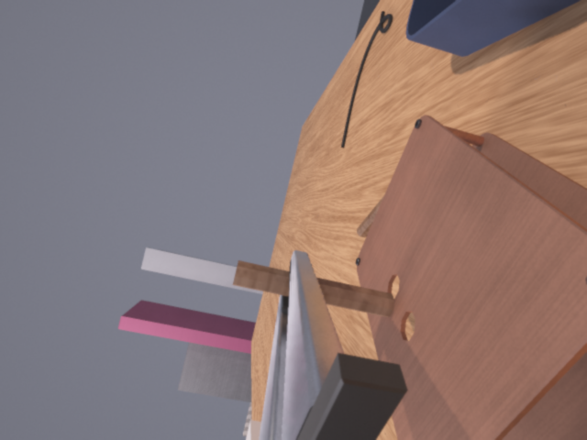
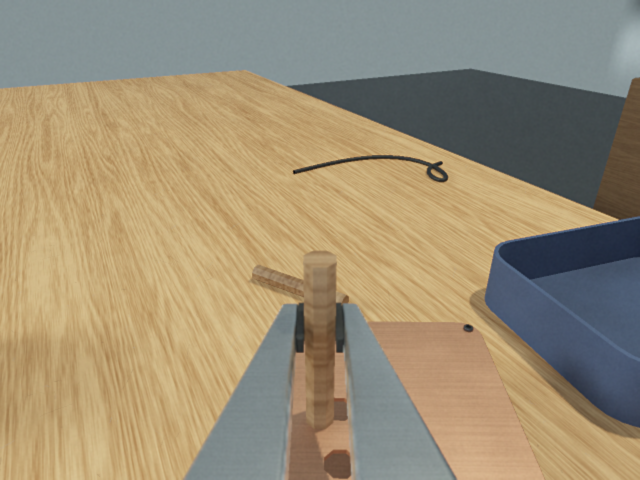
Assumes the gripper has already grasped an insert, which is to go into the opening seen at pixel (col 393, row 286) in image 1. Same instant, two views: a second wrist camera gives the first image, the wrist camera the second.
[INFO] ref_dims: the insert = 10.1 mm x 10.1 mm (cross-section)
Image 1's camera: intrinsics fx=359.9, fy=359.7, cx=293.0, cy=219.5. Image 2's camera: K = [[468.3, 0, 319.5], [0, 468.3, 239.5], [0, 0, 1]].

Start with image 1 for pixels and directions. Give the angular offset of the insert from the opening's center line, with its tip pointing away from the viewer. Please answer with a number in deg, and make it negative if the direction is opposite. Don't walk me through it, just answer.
0
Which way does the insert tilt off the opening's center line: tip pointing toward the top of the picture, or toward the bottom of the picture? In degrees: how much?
0 degrees
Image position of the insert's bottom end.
[389, 305]
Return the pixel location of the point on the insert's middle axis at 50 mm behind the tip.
[280, 282]
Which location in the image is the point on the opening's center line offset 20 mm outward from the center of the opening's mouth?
[350, 277]
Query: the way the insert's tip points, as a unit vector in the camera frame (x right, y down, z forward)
[0.97, 0.23, 0.12]
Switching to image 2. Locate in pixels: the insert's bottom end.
[319, 417]
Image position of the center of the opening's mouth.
[339, 408]
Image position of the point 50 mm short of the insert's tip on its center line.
[319, 310]
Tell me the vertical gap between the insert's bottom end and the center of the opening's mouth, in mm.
0.2 mm
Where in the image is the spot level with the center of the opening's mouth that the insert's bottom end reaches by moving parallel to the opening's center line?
[319, 418]
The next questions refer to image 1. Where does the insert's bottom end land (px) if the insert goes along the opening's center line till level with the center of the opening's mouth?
[389, 305]
